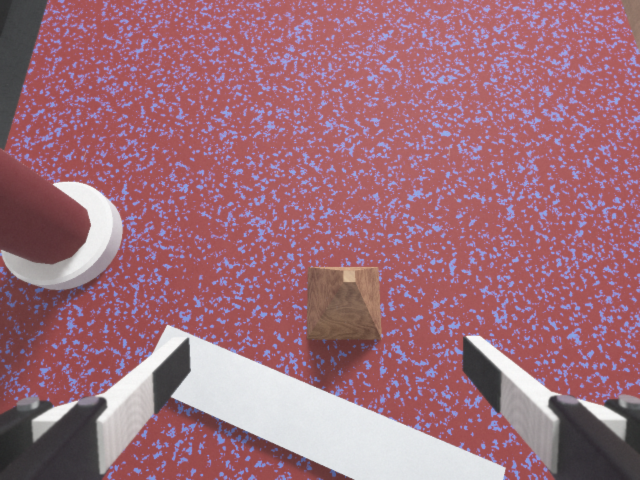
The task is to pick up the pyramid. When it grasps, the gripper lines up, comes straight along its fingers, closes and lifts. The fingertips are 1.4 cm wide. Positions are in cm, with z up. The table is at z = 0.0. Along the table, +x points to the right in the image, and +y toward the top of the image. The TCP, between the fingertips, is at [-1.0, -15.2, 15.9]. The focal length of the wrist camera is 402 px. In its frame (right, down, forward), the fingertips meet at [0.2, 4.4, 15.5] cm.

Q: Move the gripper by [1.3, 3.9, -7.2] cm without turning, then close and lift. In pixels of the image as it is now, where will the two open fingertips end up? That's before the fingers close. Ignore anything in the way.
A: [258, 293] and [438, 292]

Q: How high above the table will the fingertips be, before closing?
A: 8.8 cm

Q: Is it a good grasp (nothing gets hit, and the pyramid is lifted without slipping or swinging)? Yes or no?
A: No

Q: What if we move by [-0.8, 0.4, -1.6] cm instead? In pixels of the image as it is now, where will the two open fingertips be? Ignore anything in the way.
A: [184, 346] and [430, 345]
